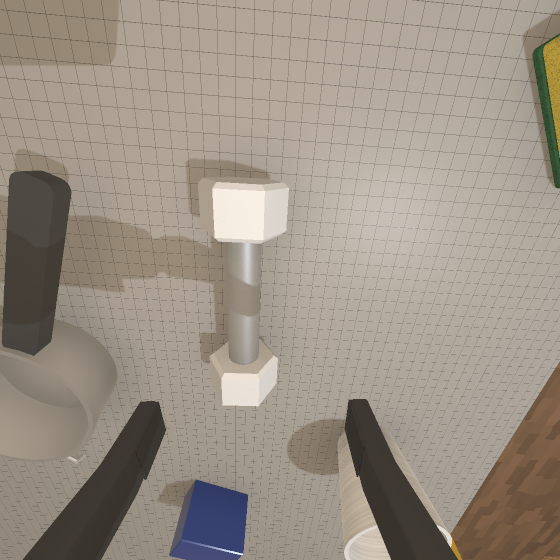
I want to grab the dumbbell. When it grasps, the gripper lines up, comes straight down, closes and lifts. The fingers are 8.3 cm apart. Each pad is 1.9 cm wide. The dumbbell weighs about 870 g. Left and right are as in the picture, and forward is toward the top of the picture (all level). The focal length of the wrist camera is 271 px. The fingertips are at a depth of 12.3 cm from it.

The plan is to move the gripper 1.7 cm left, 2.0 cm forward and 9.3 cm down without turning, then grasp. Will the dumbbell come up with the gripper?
Yes.

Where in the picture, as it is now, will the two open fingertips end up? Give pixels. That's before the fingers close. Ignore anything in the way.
(182, 285) and (295, 285)

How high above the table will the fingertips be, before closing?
2.0 cm

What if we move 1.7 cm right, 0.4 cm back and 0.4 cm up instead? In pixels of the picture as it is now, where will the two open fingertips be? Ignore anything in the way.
(199, 429) and (386, 427)

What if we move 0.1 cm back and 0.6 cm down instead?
(169, 406) and (343, 404)
